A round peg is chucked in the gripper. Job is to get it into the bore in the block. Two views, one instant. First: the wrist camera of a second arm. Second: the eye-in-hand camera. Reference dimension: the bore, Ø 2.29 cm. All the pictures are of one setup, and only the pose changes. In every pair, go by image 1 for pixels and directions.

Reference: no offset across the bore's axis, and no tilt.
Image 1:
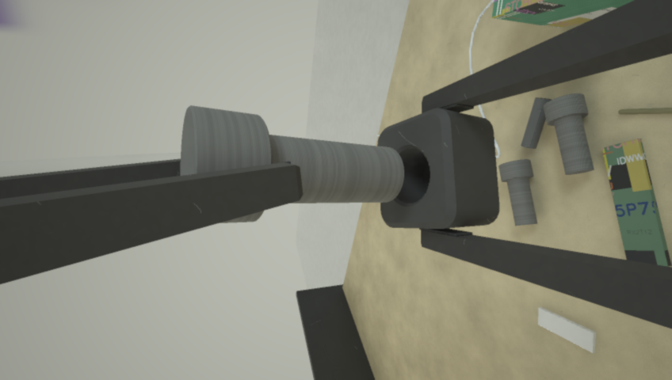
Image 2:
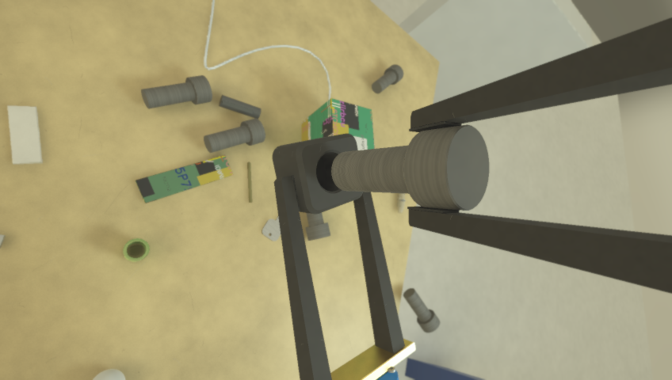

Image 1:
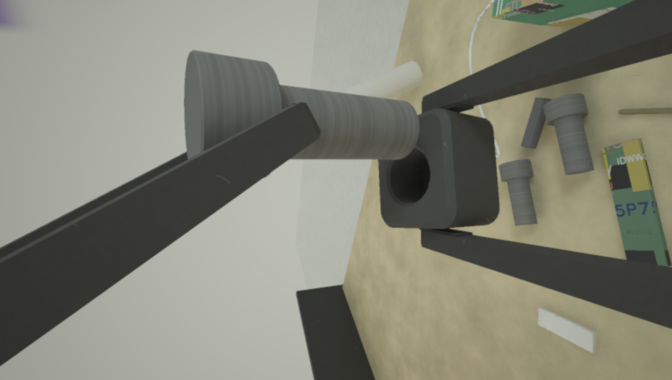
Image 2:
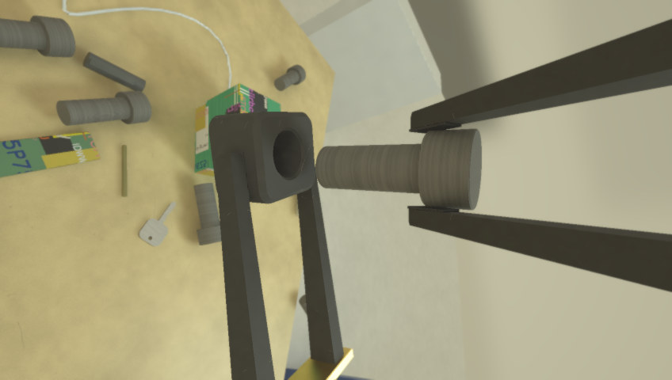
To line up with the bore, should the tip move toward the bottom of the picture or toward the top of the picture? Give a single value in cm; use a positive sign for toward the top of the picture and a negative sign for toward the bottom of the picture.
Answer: -1.72

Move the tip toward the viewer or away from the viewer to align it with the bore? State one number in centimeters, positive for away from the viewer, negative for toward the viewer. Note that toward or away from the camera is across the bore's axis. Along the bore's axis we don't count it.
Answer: 0.43

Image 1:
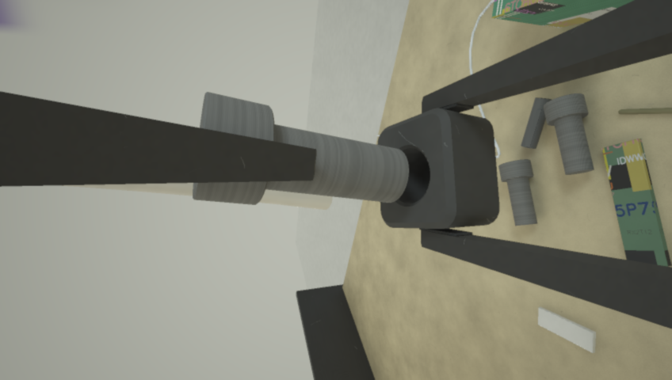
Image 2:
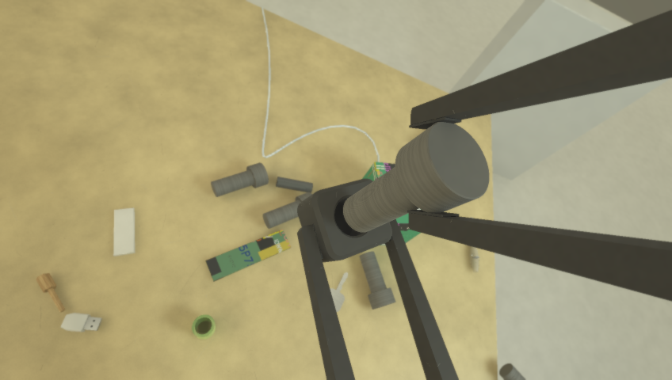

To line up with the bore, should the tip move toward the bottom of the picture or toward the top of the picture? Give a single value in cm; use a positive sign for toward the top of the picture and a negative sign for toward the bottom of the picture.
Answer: 0.02

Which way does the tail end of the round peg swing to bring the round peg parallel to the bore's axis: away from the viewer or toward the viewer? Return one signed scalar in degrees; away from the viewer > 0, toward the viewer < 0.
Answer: -6

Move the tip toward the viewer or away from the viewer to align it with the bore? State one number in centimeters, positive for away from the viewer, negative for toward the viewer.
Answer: 0.00

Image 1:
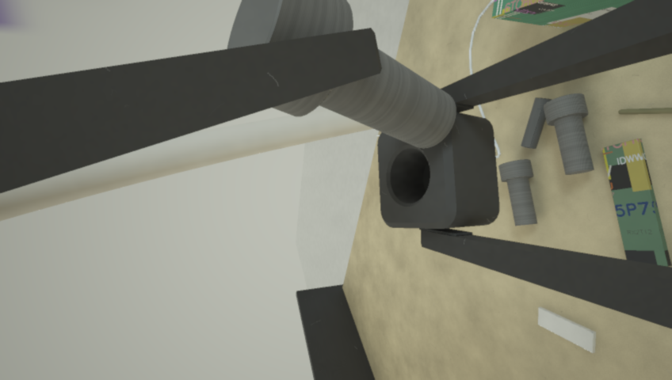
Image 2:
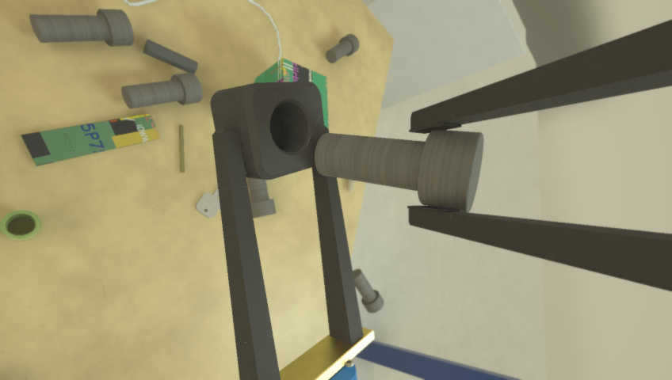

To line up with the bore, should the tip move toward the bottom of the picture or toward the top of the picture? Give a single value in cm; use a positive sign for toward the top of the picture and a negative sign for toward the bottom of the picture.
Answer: -2.23

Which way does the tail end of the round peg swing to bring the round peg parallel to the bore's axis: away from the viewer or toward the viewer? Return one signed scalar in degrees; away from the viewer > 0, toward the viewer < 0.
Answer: 4

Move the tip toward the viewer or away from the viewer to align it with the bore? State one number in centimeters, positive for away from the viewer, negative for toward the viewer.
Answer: 1.00

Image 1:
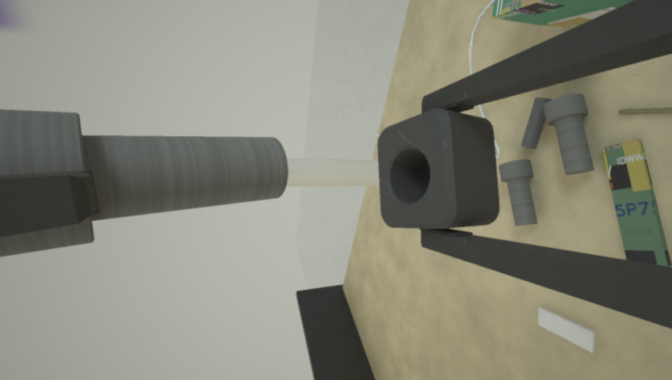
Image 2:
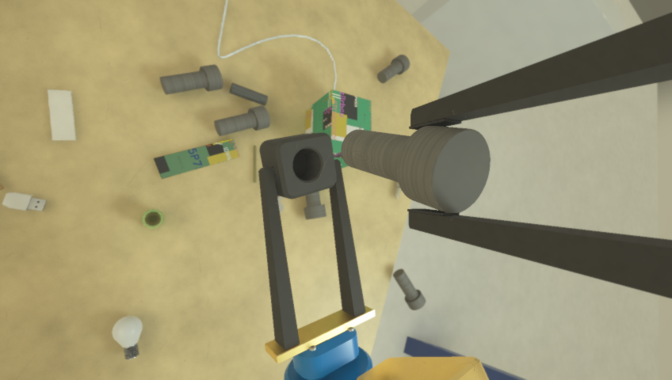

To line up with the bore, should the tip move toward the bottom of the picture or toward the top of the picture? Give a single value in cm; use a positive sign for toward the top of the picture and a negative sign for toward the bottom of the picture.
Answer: -0.05

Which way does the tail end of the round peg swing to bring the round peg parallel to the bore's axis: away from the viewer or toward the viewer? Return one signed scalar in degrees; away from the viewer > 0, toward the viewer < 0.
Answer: 7

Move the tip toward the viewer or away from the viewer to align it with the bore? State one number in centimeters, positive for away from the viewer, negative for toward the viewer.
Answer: -1.12

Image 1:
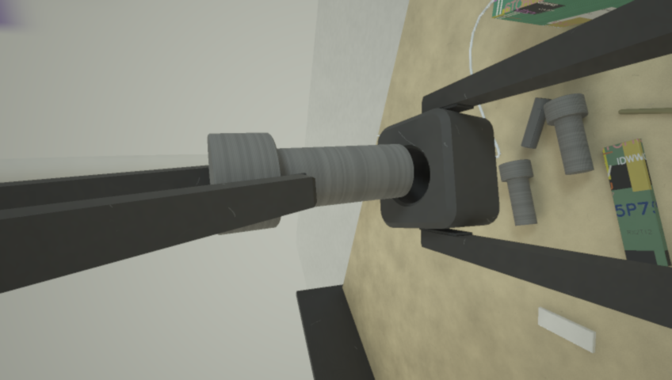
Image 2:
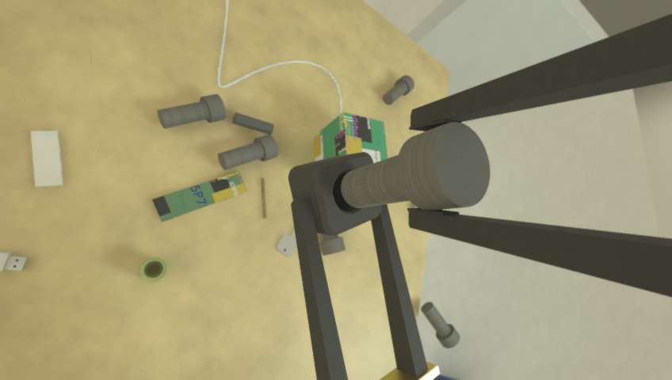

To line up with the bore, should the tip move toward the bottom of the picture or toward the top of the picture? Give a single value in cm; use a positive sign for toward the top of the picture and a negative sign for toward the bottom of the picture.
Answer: -0.19

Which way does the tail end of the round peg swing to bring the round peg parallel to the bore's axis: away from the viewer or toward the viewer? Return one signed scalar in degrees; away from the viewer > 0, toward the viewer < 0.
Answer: -8

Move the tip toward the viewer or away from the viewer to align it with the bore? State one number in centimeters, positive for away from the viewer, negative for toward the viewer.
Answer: -0.15
